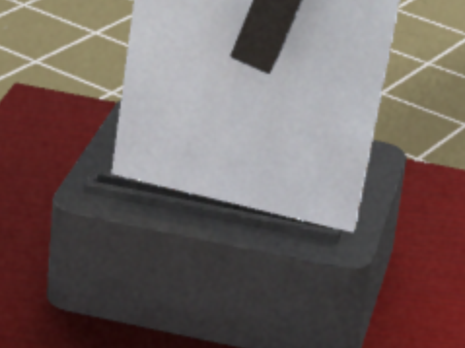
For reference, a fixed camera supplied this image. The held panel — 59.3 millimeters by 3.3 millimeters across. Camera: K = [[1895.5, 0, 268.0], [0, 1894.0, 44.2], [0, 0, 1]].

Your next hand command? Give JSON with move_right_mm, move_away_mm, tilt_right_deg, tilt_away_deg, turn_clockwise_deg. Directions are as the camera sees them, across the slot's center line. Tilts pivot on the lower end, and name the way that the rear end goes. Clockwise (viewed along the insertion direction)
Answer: {"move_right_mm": -4.6, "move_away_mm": 10.1, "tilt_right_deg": -3, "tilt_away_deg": 0, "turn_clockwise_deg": 0}
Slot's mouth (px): (213, 201)
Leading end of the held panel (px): (232, 200)
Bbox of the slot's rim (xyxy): [94, 174, 334, 228]
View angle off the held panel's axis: 60.0 degrees
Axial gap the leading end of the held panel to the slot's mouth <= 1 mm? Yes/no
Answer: No
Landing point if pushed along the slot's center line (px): (230, 224)
